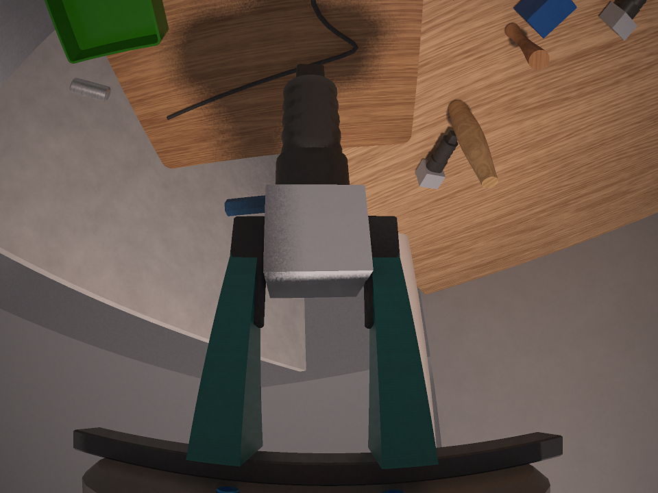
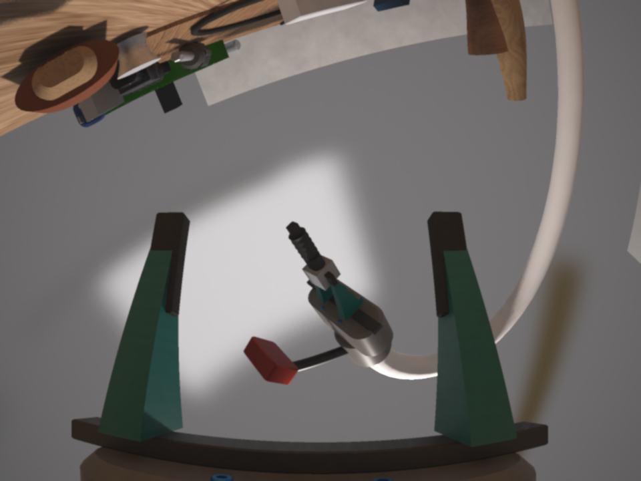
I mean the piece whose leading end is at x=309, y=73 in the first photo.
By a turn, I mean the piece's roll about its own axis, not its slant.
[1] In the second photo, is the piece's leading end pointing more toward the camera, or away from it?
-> toward
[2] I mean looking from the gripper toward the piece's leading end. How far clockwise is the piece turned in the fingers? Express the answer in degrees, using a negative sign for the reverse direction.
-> 5
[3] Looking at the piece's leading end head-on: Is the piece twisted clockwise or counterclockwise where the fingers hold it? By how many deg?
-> counterclockwise, 5°
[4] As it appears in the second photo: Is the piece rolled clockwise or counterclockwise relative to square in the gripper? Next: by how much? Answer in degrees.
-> counterclockwise, 5°
